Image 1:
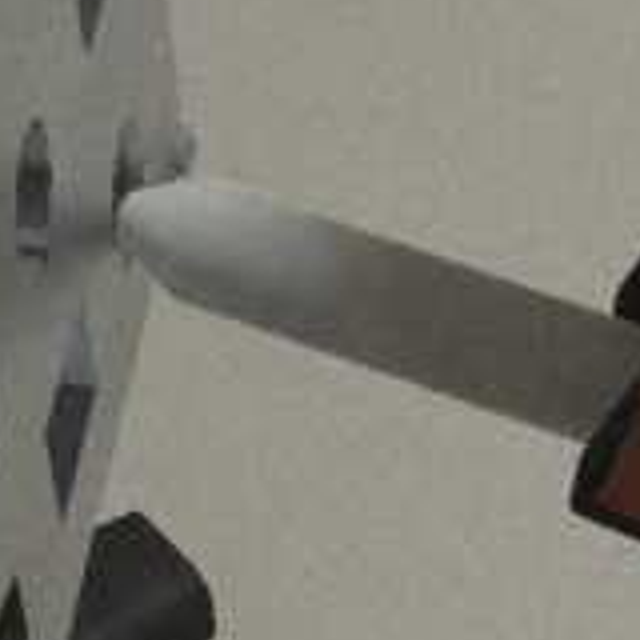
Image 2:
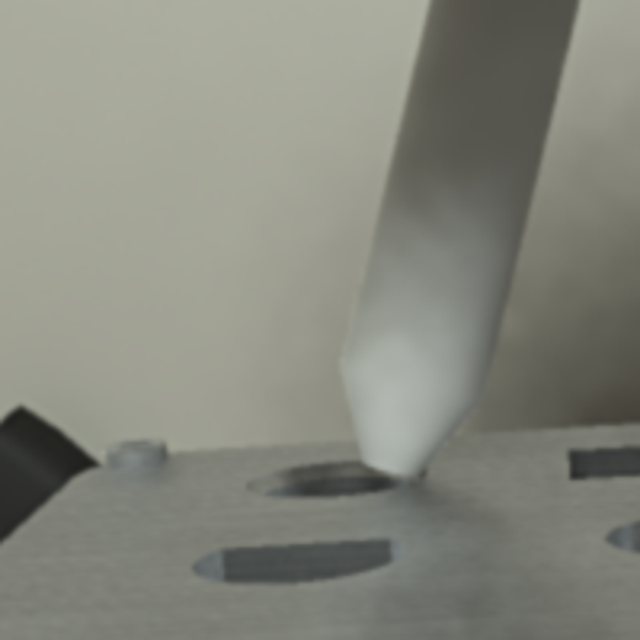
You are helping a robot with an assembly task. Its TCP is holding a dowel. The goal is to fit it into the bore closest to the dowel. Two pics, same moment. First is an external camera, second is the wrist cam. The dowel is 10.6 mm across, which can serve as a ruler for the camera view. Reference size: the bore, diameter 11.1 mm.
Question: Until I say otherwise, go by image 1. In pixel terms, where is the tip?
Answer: [126, 214]
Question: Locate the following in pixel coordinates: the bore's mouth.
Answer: [128, 191]
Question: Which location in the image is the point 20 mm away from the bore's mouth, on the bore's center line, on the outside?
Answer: [367, 206]
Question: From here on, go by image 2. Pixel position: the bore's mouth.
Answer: [337, 478]
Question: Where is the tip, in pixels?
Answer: [391, 468]
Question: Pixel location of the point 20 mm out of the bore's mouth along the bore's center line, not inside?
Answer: [320, 203]
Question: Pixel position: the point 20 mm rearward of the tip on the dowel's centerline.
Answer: [457, 197]
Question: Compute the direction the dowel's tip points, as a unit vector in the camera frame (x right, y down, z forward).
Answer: [-0.23, 0.97, -0.02]
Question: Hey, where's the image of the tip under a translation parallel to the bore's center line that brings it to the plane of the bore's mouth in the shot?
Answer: [391, 479]
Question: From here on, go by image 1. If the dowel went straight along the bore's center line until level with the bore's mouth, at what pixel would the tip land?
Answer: [117, 213]
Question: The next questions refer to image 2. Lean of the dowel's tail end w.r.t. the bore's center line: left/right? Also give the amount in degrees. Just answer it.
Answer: right, 17 degrees
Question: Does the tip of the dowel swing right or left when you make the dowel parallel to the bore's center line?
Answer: right
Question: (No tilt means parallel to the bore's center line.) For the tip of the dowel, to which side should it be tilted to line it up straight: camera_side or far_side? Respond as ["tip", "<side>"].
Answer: ["tip", "far_side"]
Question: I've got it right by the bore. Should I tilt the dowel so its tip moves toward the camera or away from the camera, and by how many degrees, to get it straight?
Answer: Tip away from the camera, 3°
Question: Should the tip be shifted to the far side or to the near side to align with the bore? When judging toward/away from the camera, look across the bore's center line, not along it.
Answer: far side
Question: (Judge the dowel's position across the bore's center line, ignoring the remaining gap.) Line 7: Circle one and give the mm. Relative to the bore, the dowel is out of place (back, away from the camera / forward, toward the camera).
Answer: Forward, toward the camera, 2 mm
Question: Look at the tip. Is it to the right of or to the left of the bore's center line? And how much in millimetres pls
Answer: right, 4 mm
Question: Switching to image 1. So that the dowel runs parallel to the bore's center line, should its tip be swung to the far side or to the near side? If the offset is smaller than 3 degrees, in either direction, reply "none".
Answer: near side
